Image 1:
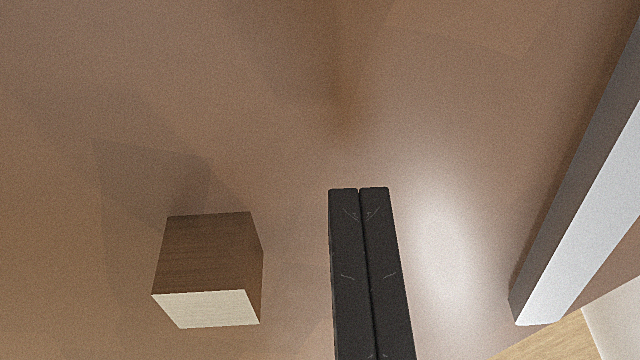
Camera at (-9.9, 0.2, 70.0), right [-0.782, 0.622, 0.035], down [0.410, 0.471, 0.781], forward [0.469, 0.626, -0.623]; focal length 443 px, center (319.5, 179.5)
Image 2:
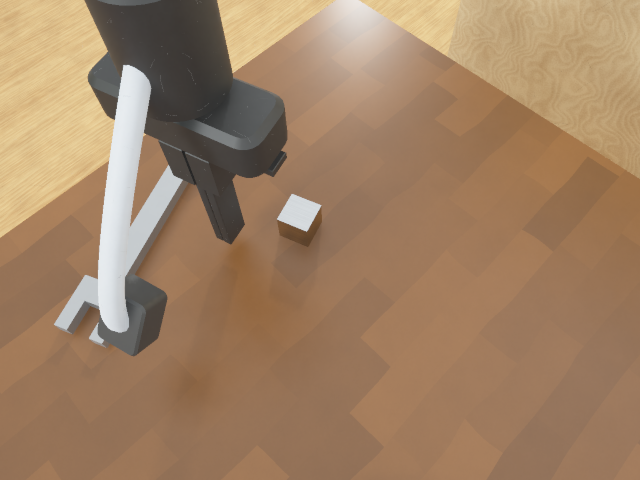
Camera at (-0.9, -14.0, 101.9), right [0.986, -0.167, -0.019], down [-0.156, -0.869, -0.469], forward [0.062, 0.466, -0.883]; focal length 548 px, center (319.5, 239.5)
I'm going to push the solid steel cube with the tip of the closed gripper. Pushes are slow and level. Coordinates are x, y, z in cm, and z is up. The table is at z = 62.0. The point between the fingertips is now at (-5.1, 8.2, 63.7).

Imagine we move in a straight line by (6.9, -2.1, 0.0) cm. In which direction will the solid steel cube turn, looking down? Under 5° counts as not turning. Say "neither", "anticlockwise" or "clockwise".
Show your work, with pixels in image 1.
The push goes from (356, 213) to (127, 270).
In image 1, it goes mostly left.
The center of mass is at (214, 270). Projected to the push's height, it's at (213, 281).
The push's line passes above the center of mass.
Pushing left, above the center of mass, turns it counterclockwise.
Answer: anticlockwise
